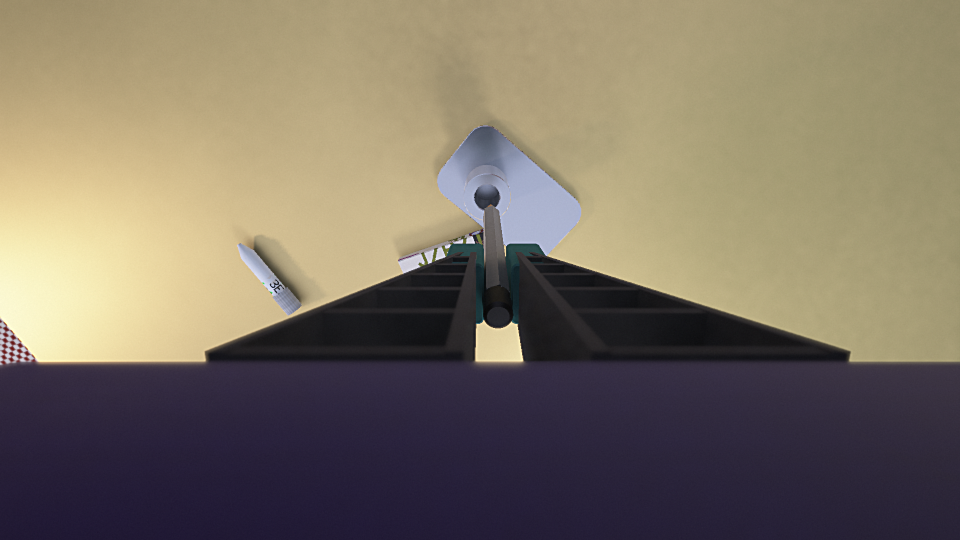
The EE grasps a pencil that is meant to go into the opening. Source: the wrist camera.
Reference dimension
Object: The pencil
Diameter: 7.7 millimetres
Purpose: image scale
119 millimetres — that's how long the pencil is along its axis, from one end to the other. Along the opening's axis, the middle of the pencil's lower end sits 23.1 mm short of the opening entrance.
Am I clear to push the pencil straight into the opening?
Yes. It's lined up and straight, so slide it straight in.
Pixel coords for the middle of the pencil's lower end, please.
x=490, y=204
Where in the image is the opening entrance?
x=487, y=197
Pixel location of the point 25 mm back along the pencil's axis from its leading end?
x=491, y=218
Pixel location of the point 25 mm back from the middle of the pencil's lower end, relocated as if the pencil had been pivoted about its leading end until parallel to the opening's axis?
x=491, y=218
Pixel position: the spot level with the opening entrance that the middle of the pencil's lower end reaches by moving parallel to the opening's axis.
x=489, y=194
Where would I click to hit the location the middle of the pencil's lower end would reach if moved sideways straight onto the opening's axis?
x=487, y=208
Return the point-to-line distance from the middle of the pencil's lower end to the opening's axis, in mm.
2
